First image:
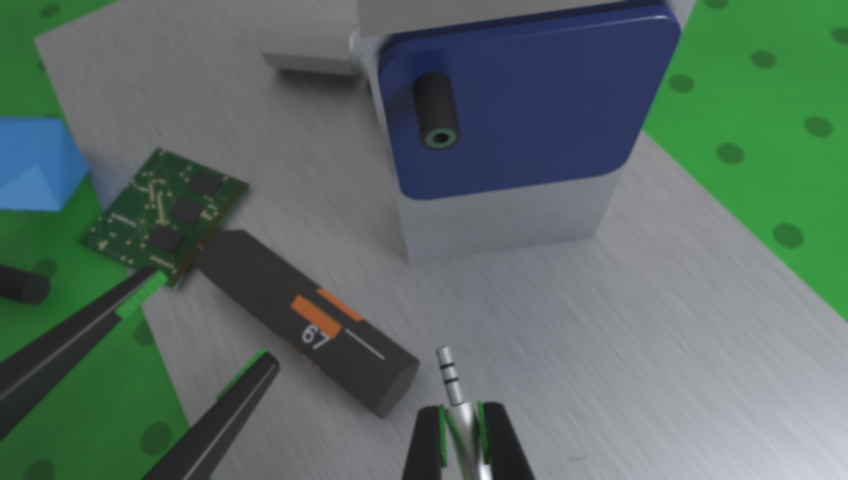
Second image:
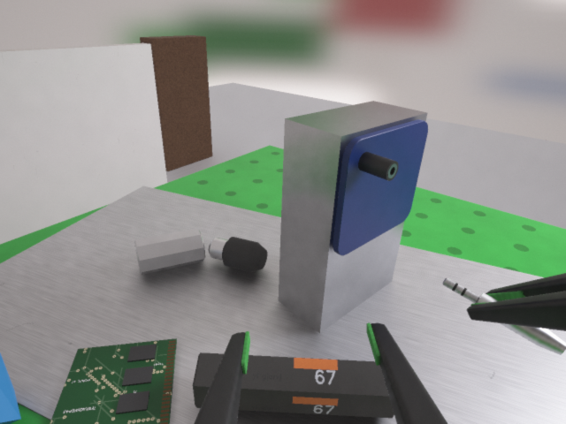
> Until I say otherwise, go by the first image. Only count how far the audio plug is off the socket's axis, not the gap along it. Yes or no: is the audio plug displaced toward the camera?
No

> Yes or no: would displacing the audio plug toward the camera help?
Yes

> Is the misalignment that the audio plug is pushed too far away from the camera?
Yes

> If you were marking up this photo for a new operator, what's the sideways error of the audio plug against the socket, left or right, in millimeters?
Left, 6.8 mm

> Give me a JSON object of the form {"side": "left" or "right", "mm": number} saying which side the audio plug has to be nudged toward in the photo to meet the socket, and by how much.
{"side": "right", "mm": 6.8}

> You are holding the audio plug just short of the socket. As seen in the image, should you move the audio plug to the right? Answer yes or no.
Yes

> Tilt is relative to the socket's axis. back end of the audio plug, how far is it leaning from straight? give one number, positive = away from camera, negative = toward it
+9°

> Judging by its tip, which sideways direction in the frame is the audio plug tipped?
Left
